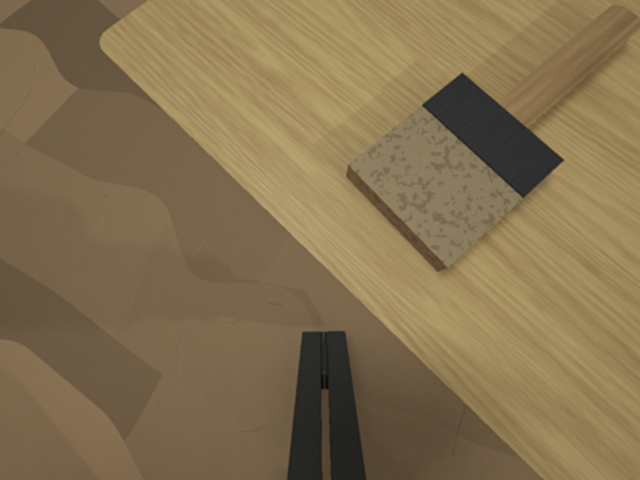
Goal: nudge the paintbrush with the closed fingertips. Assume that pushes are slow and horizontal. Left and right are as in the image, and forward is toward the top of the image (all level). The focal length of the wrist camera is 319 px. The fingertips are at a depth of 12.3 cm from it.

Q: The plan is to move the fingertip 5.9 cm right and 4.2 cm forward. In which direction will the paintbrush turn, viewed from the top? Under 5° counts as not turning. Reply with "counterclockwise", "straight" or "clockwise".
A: counterclockwise
